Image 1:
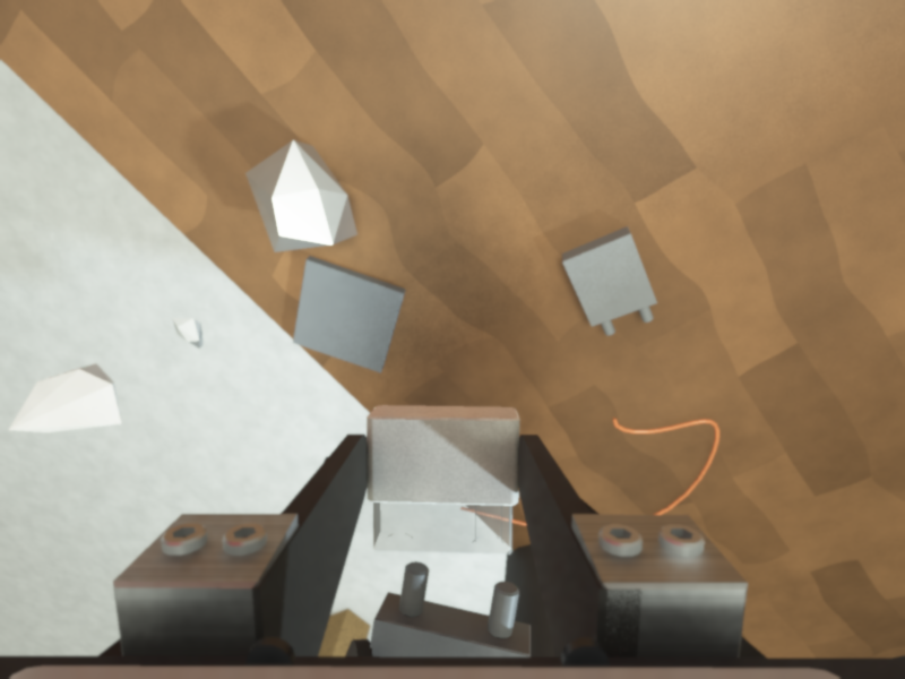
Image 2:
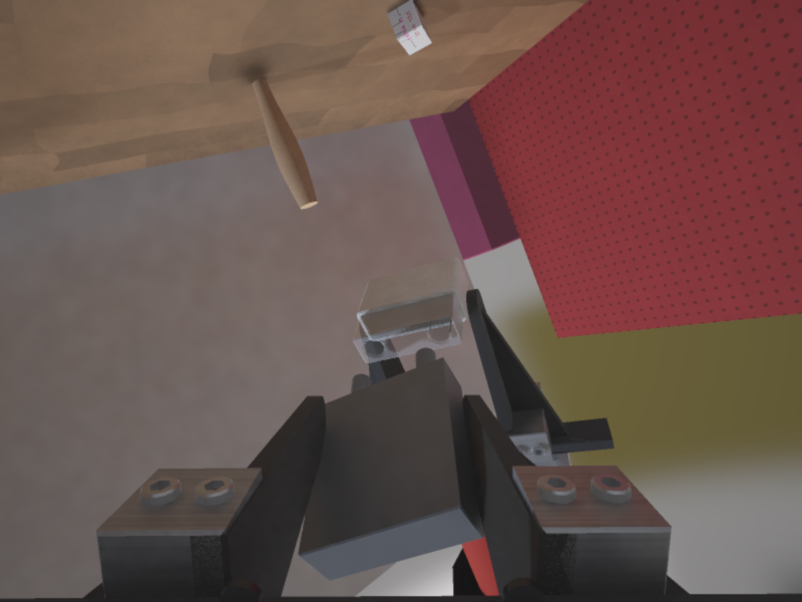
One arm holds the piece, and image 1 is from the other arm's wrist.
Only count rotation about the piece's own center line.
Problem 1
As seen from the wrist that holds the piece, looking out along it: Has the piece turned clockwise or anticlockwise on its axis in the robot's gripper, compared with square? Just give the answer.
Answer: Anticlockwise
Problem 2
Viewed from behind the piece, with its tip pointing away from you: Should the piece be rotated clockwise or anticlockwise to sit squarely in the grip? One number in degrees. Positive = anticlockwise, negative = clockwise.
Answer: -27
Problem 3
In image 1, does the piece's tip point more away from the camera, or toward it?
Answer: Toward
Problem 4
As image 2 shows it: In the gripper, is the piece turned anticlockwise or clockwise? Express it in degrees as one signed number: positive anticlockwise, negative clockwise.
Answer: 27
